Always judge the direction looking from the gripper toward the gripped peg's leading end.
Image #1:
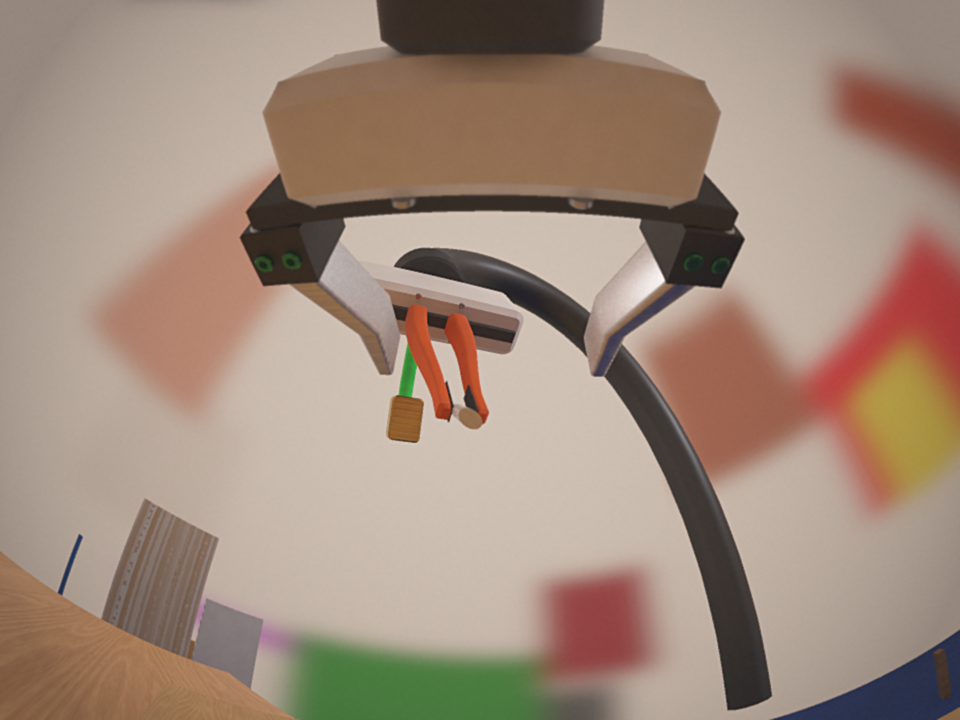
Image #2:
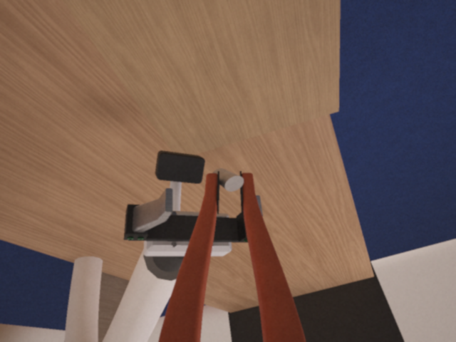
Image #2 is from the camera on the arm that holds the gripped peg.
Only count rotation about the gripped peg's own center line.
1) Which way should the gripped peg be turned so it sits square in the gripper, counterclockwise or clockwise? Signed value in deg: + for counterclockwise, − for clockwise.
-27
